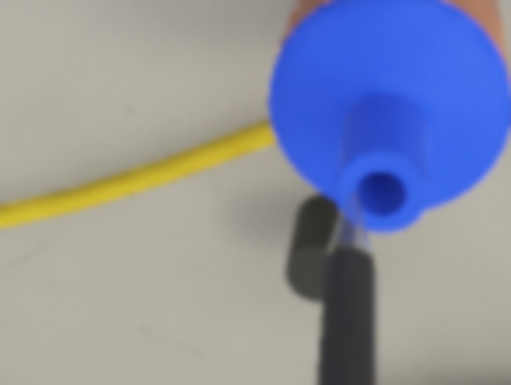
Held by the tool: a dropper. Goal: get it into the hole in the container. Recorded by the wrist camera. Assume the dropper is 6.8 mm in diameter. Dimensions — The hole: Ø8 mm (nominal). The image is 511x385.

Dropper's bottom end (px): (352, 195)
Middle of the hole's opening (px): (381, 193)
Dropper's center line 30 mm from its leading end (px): (348, 313)
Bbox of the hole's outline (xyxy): [355, 170, 407, 216]
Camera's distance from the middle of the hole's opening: 17.1 cm
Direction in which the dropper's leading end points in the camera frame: [0.07, -0.27, 0.96]
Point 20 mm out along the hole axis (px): (374, 273)
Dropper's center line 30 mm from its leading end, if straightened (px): (334, 323)
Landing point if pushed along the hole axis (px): (352, 190)
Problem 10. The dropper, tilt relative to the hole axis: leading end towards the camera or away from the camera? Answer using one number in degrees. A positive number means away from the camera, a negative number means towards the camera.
3
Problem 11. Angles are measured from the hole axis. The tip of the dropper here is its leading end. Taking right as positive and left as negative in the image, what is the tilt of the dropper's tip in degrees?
-3°
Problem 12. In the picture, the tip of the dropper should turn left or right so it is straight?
right
